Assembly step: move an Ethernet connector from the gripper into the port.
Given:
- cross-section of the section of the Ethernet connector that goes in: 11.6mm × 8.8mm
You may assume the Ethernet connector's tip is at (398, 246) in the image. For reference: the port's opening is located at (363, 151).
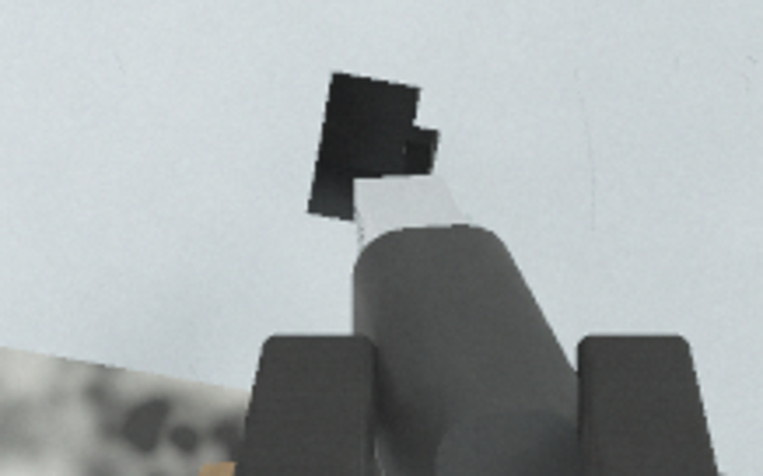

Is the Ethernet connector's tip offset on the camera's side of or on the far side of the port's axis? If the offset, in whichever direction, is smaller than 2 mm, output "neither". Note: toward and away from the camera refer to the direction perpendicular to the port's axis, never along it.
far side
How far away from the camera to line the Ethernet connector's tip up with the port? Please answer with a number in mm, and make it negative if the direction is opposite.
-3.3
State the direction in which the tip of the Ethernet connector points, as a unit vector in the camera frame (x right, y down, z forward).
[-0.19, -0.38, 0.91]
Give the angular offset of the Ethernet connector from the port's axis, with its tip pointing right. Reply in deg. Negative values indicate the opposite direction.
-11
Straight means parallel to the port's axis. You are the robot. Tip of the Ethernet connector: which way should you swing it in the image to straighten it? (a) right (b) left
a
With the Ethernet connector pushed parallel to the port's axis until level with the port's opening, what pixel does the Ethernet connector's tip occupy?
(403, 194)
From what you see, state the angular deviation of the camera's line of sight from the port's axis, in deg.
17
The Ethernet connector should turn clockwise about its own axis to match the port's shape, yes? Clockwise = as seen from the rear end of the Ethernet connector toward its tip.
yes
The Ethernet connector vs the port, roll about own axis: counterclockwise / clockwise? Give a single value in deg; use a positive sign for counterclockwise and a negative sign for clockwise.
11
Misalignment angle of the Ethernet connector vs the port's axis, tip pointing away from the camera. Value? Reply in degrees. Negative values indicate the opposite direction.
-1
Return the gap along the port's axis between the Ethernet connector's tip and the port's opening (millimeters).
13.1
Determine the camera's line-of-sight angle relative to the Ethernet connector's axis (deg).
23
